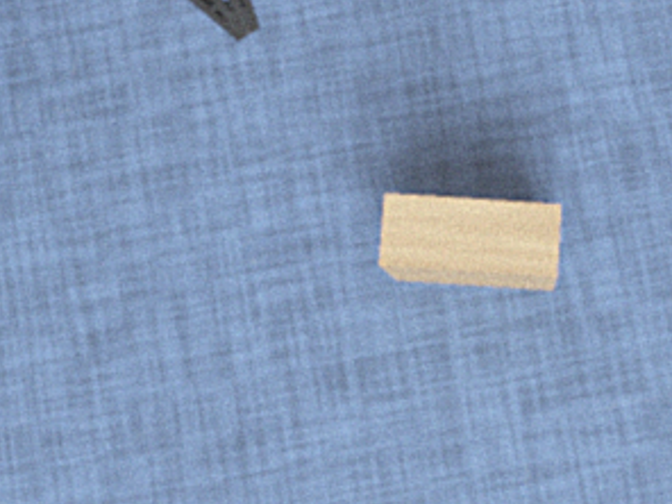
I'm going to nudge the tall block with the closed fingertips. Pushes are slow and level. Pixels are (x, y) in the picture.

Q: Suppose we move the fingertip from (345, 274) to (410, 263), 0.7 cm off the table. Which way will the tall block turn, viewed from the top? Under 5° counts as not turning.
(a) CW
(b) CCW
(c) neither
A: c
